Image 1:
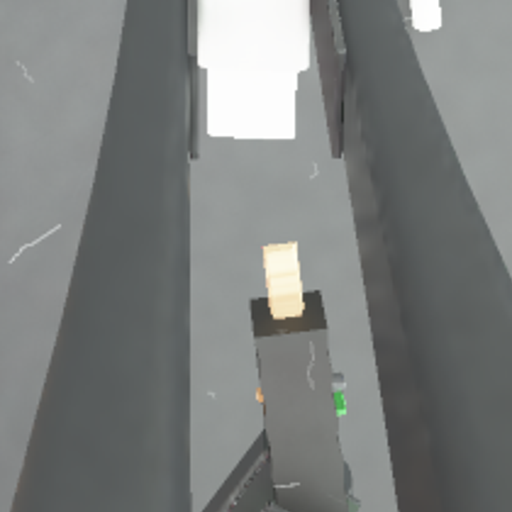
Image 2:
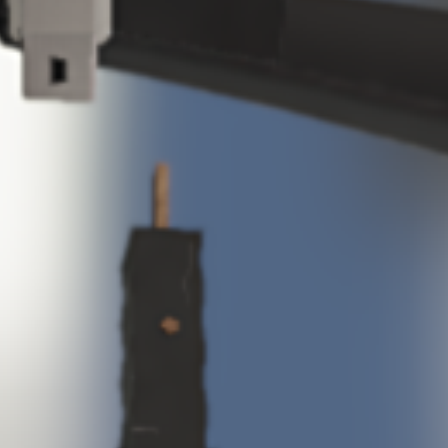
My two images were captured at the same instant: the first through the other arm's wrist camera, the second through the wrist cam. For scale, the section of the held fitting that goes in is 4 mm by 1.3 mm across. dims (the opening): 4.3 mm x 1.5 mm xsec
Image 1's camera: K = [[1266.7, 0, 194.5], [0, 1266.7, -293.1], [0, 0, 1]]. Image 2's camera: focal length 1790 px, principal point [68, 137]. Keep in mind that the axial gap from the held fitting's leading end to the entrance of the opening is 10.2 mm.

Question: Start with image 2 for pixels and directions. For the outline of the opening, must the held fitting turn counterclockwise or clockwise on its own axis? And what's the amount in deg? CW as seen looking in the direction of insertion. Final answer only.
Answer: Counterclockwise, 6 degrees
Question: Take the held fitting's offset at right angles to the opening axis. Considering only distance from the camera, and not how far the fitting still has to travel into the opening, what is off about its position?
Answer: It is too far from the camera
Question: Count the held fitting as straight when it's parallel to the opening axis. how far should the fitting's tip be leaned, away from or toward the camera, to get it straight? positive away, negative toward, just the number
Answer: +7°
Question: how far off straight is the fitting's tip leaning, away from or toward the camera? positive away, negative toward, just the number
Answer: -7°
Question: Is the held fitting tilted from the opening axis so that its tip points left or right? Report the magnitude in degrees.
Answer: 0 degrees
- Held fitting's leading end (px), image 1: [279, 247]
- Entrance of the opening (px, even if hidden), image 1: [252, 123]
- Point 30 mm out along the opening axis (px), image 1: [249, 332]
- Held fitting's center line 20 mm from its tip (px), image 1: [297, 392]
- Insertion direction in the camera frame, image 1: [0.00, -0.98, -0.20]
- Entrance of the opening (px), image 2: [58, 70]
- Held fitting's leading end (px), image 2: [160, 171]
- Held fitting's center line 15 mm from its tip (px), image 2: [161, 304]
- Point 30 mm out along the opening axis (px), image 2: [52, 312]
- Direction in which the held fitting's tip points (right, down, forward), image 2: [0.02, -0.84, 0.54]
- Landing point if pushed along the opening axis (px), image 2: [158, 95]
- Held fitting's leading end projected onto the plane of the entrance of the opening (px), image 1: [281, 170]
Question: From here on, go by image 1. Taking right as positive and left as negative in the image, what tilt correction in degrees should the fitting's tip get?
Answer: 7°
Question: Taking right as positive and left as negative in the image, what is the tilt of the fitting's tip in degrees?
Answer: -7°
